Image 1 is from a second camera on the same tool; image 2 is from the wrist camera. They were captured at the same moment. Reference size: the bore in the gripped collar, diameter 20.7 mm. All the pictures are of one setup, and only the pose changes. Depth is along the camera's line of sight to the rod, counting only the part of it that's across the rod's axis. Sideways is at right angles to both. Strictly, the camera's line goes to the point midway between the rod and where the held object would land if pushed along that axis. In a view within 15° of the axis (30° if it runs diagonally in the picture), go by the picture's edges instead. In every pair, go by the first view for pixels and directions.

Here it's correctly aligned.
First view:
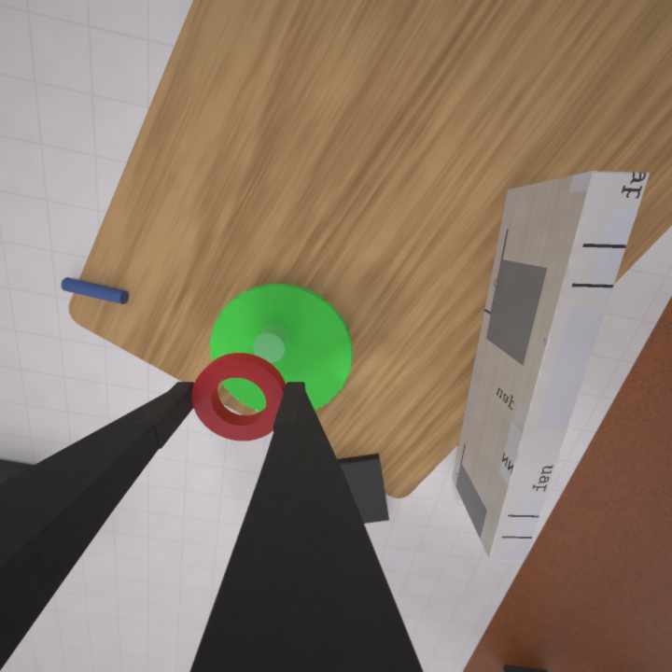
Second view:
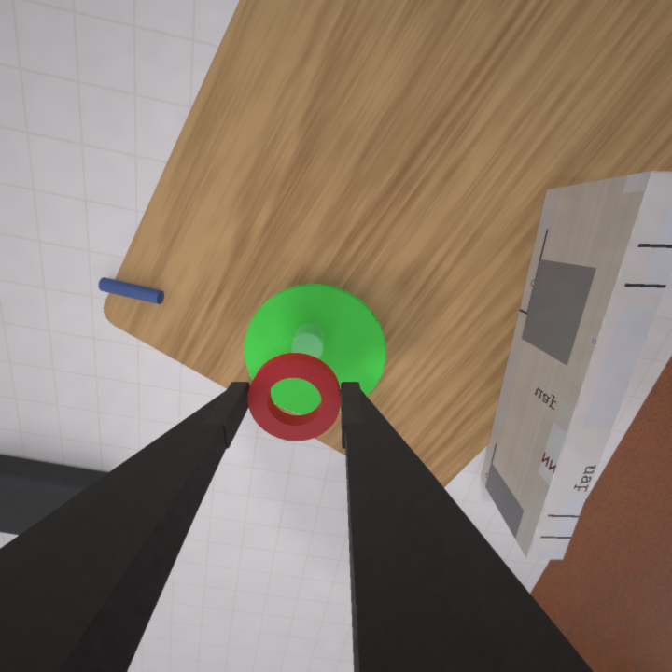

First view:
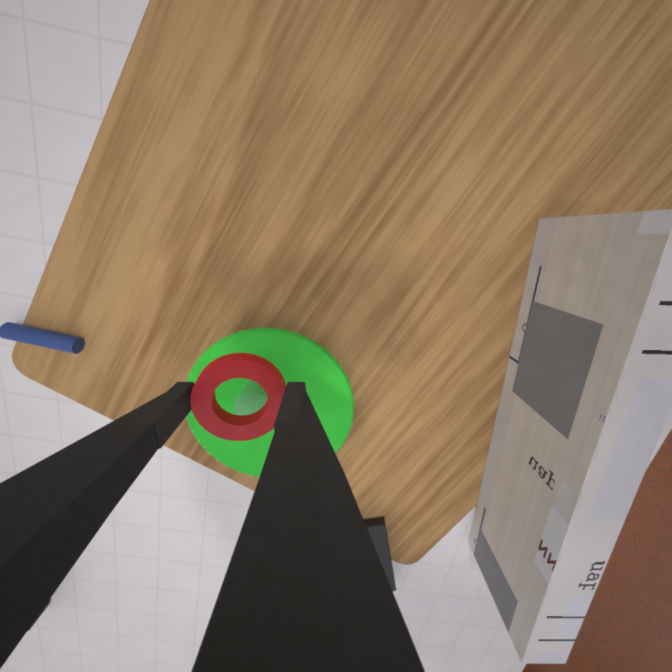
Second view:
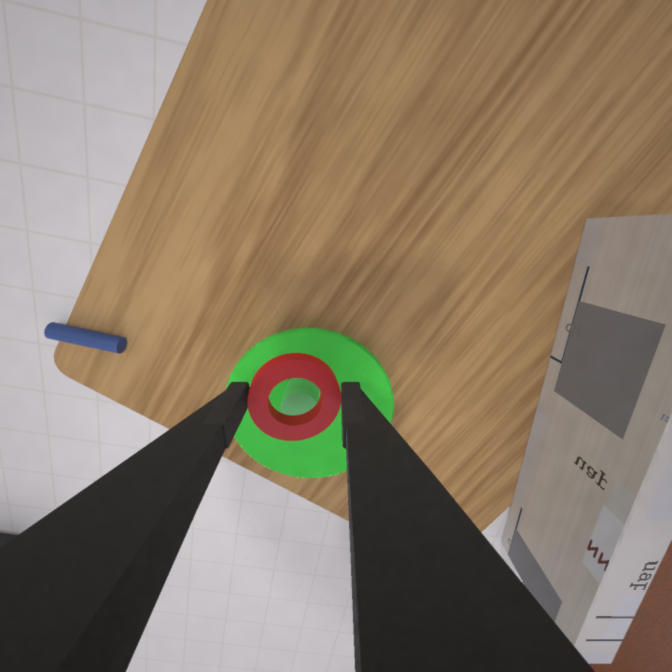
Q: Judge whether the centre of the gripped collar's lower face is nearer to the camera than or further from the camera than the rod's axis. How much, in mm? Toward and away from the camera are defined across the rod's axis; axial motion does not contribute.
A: nearer, 13 mm
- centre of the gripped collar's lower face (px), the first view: (242, 393)
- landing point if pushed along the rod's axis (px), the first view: (249, 380)
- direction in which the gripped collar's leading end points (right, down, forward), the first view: [-0.16, -0.34, 0.93]

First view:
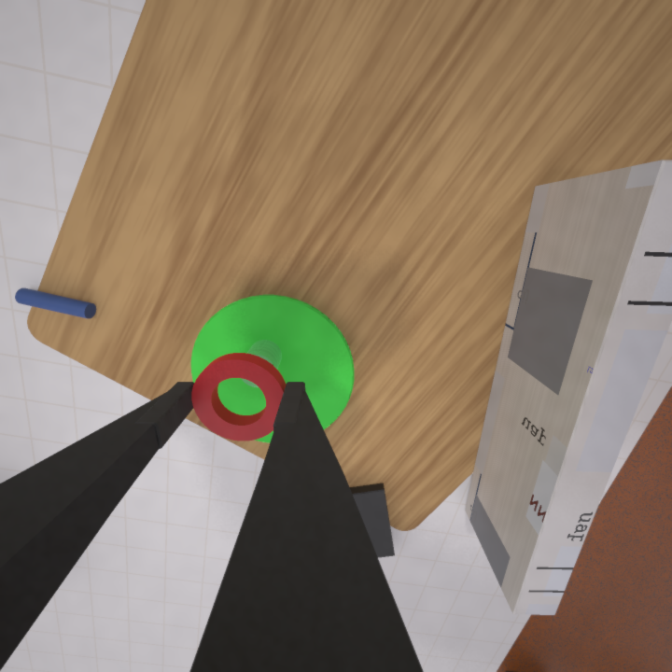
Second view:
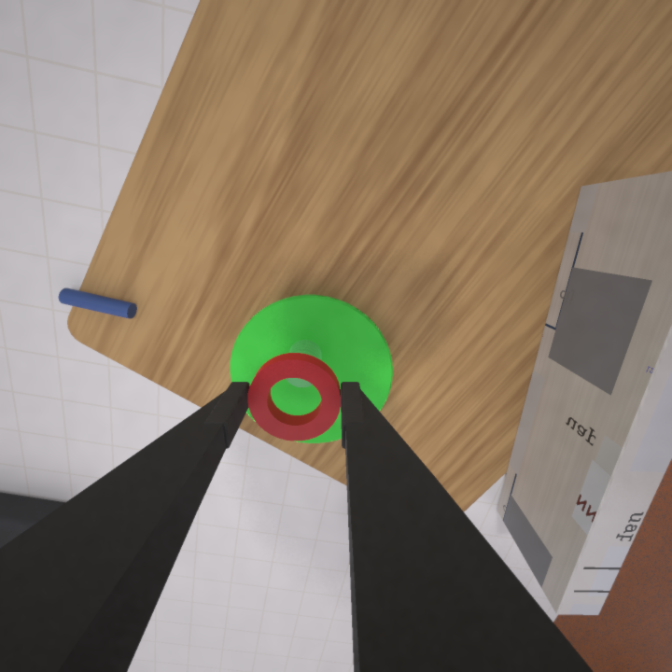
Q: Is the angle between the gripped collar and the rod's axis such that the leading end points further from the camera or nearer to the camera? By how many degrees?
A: 0 degrees
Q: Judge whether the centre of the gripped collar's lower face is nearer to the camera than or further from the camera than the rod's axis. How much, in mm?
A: nearer, 1 mm
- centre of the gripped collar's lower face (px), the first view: (243, 393)
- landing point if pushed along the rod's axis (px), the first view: (257, 368)
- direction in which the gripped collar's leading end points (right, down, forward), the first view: [0.00, -0.33, 0.94]

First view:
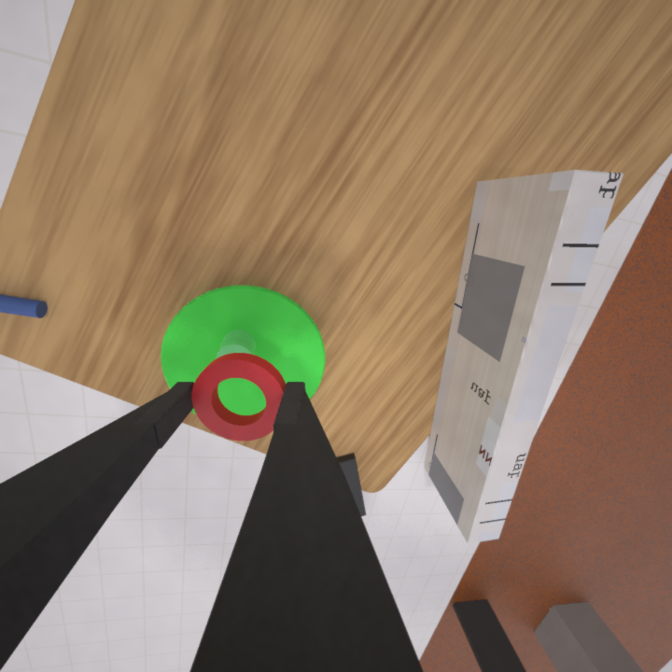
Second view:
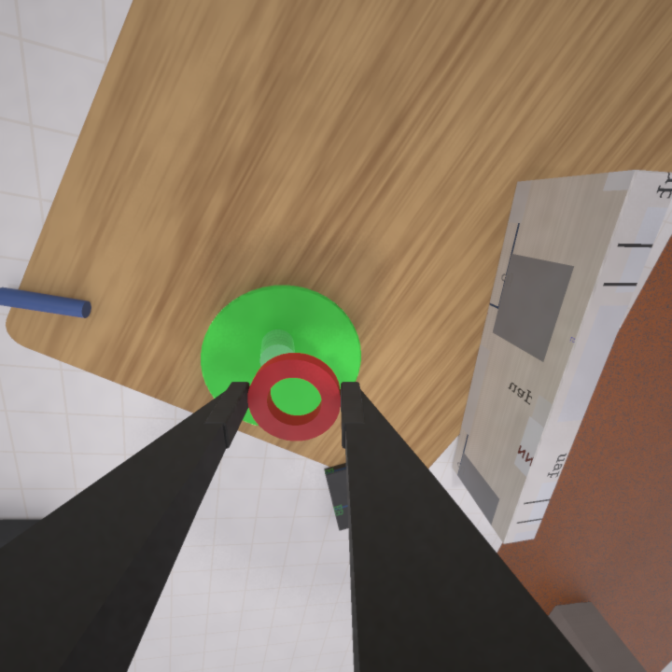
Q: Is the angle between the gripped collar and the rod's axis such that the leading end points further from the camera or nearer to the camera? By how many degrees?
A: 0 degrees
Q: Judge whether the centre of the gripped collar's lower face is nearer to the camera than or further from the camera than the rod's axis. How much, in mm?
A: nearer, 2 mm
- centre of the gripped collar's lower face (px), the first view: (243, 393)
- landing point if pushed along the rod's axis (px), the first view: (249, 359)
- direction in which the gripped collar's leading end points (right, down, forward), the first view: [0.00, -0.33, 0.94]

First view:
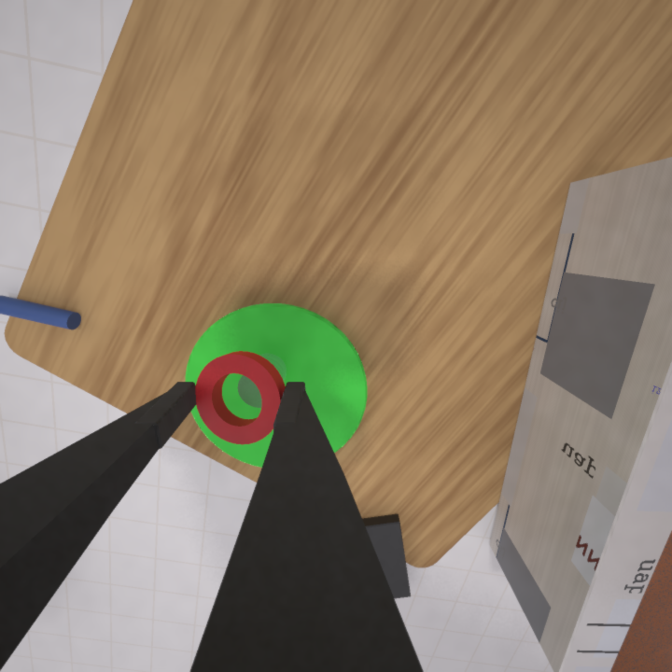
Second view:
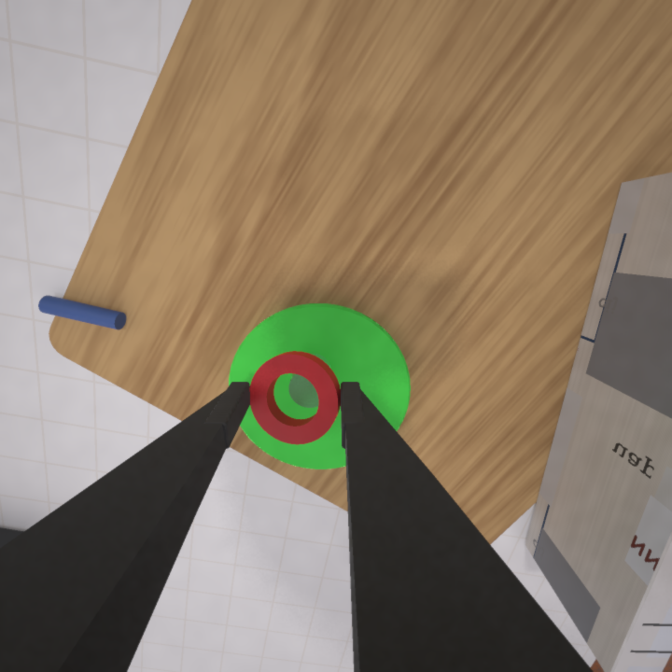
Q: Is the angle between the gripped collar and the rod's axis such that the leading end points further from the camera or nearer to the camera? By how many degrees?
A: further, 2 degrees
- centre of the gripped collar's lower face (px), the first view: (245, 394)
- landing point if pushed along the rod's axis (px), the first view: (248, 389)
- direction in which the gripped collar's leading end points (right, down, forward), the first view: [0.20, -0.13, 0.97]

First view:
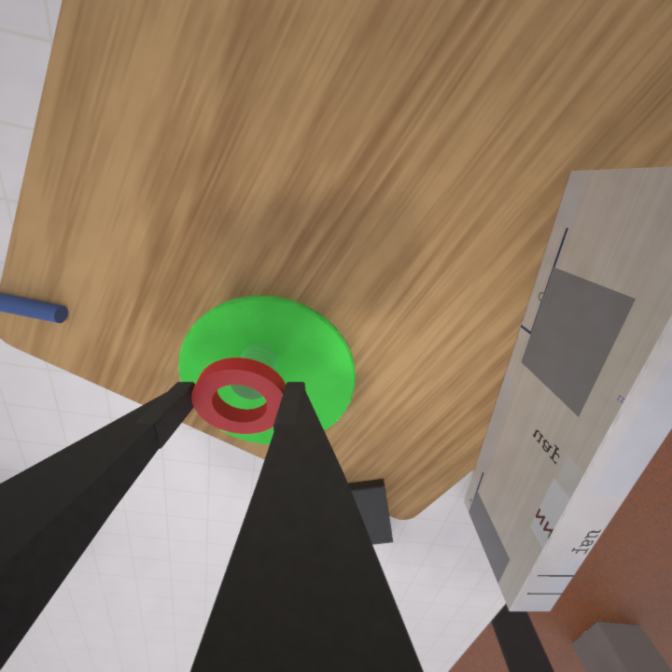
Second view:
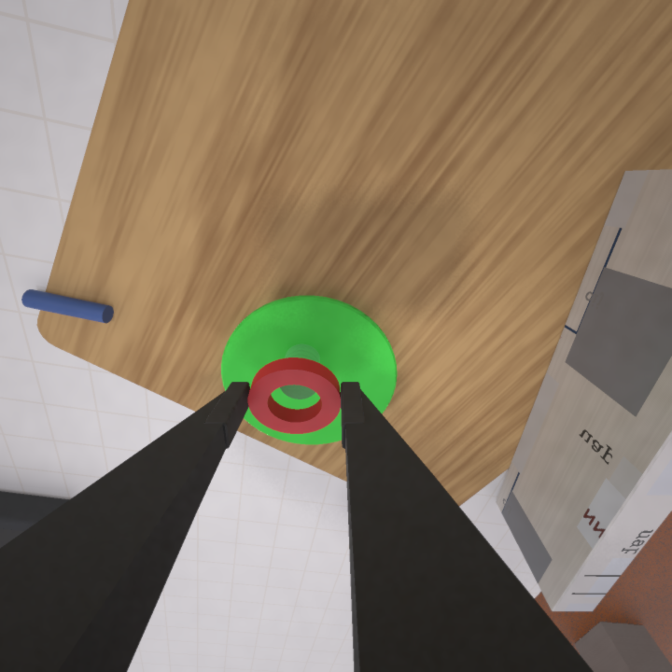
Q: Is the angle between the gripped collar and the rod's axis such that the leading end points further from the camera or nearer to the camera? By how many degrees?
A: nearer, 7 degrees
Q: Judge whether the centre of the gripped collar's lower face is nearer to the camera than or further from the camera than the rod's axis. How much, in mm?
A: nearer, 2 mm
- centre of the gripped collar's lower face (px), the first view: (243, 391)
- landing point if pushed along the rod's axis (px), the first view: (249, 378)
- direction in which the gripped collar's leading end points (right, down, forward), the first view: [-0.03, -0.57, 0.82]
